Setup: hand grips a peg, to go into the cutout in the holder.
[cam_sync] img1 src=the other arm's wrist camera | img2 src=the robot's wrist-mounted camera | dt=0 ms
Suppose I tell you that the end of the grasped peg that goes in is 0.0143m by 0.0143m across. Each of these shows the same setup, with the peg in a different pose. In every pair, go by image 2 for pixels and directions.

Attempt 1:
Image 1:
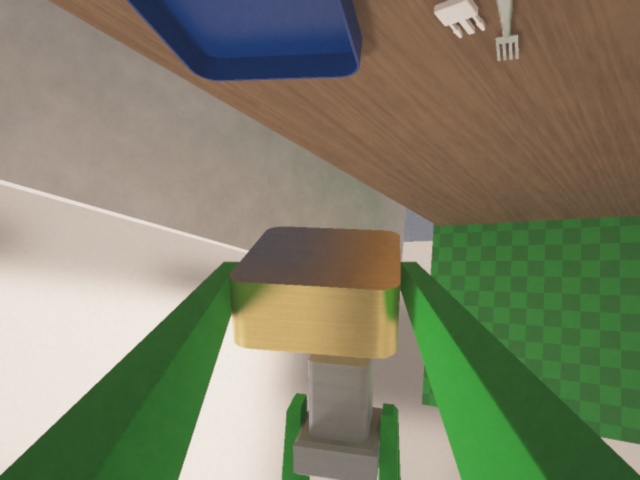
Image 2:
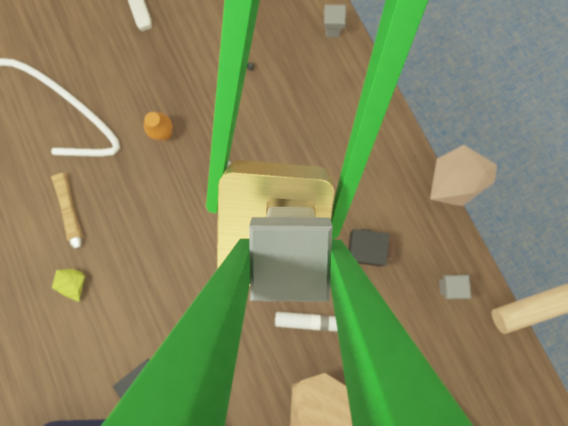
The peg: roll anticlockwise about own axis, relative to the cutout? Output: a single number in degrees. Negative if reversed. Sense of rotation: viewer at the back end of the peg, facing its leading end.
4

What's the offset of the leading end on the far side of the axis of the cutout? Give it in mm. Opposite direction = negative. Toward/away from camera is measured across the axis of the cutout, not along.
-1

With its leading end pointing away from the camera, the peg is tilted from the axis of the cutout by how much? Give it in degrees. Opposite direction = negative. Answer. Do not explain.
5

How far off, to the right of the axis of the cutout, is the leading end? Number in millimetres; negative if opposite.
0
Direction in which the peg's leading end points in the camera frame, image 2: [0.02, -0.27, 0.96]
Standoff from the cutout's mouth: 7 mm

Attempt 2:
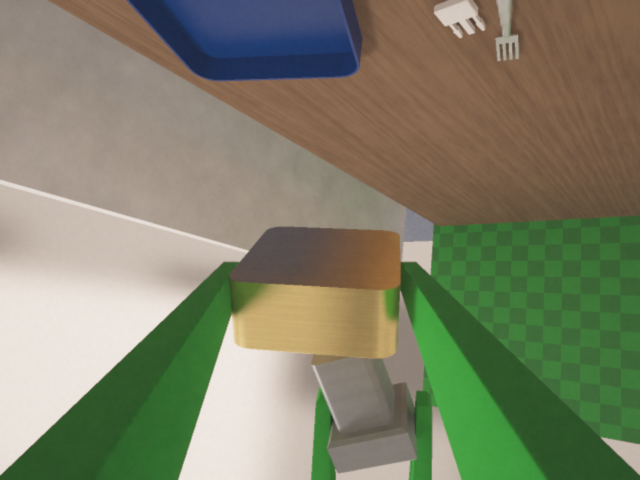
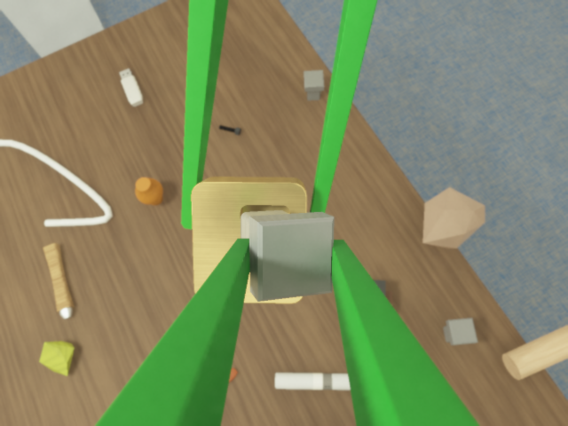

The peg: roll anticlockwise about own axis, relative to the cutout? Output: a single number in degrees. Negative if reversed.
0

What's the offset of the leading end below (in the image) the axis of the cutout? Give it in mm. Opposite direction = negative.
0

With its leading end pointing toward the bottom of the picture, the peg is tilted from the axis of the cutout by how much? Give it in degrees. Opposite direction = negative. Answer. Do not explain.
0

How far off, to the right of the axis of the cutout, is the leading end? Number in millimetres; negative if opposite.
0
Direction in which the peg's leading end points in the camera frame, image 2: [-0.33, -0.17, 0.93]
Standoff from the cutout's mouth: 6 mm

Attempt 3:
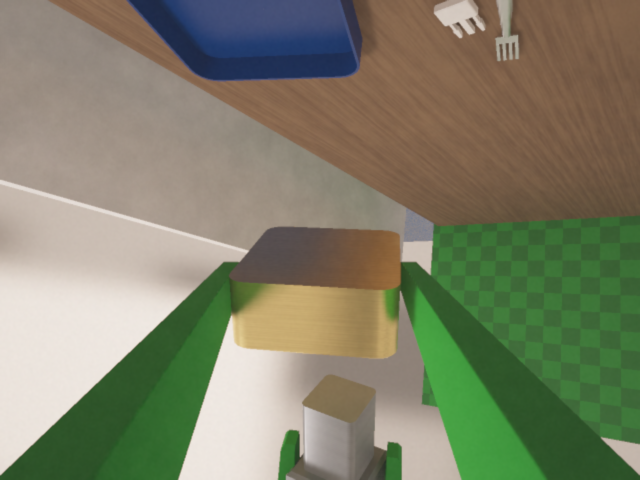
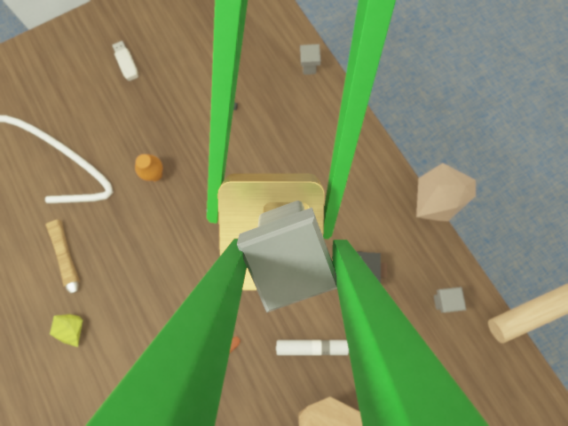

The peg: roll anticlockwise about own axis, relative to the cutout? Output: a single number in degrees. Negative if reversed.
21

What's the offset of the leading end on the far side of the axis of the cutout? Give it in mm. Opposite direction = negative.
-4

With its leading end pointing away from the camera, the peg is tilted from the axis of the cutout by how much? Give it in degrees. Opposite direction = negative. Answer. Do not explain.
-2

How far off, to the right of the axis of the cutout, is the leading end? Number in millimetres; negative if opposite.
0
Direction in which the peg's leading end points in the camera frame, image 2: [-0.01, -0.30, 0.95]
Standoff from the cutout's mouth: 18 mm

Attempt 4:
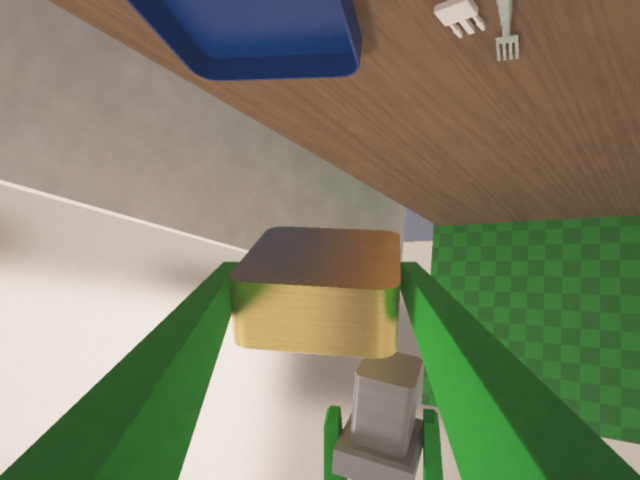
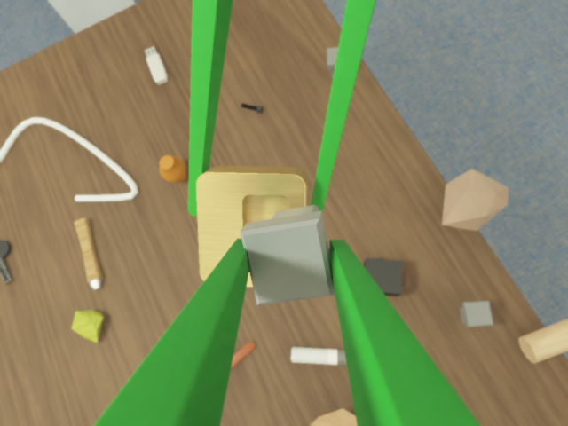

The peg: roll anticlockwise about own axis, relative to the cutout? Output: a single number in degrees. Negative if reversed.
12

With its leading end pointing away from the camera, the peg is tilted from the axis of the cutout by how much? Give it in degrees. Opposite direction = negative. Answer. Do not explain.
-2

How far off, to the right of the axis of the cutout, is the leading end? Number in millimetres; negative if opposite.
11
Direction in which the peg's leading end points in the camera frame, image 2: [0.14, -0.25, 0.96]
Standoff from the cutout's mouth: 11 mm
